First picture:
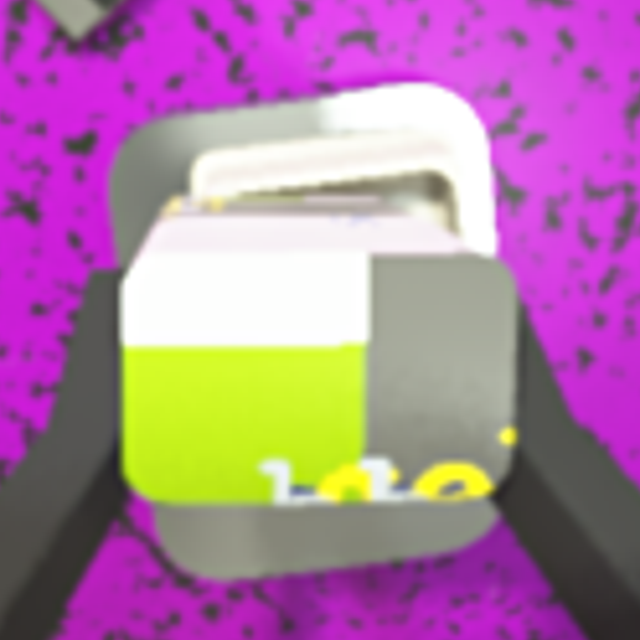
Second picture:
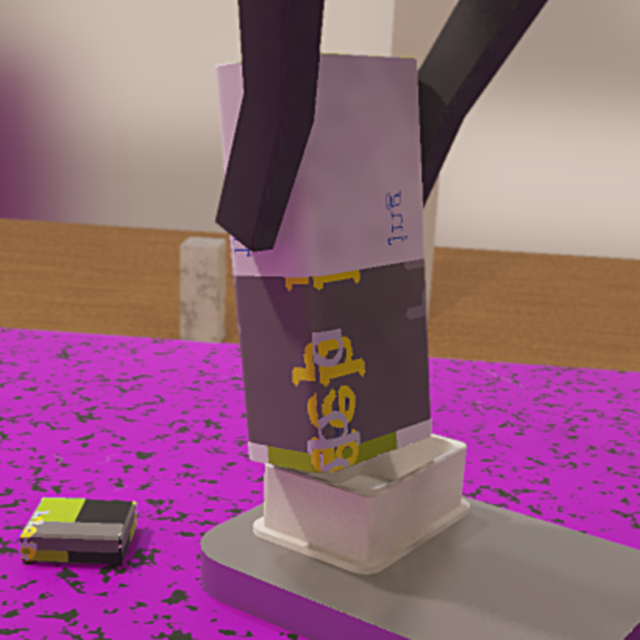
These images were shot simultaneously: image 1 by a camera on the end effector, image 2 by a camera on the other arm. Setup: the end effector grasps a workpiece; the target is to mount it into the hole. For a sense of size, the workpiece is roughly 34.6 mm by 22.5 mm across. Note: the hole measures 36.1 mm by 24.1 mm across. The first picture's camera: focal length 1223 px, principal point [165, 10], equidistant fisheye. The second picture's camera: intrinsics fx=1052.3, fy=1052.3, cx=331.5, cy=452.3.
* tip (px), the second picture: [342, 446]
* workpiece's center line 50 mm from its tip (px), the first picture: [303, 335]
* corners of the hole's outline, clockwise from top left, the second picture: [270, 462], [369, 418], [461, 444], [369, 493]
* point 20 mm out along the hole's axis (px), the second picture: [375, 360]
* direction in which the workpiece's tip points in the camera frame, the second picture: [0.06, 0.96, 0.26]
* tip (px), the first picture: [277, 273]
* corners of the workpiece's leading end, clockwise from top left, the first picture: [159, 196], [396, 195], [394, 347], [158, 348]
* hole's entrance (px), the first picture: [343, 257]
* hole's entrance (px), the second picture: [369, 452]
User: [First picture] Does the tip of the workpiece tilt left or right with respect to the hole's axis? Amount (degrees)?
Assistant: left, 3°
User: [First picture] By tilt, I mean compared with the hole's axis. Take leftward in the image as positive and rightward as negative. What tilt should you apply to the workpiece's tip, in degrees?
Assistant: -3°
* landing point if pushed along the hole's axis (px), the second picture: [341, 465]
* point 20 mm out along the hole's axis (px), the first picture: [358, 298]
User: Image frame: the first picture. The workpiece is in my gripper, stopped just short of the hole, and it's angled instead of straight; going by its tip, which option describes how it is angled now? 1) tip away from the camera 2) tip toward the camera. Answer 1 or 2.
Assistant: 1
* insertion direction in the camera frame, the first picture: [0.04, -0.07, 1.00]
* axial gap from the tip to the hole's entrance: 4.3 mm
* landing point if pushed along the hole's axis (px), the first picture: [276, 265]
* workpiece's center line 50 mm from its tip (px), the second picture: [326, 190]
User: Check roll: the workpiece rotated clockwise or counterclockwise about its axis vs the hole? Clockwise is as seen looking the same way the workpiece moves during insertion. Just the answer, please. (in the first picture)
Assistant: clockwise
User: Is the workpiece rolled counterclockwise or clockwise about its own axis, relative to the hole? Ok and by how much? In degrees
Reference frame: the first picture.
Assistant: clockwise, 7°
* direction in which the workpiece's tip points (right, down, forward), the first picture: [0.04, 0.08, 1.00]
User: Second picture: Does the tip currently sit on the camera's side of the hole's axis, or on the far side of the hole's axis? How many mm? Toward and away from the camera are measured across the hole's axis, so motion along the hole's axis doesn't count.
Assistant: camera's side, 8.3 mm
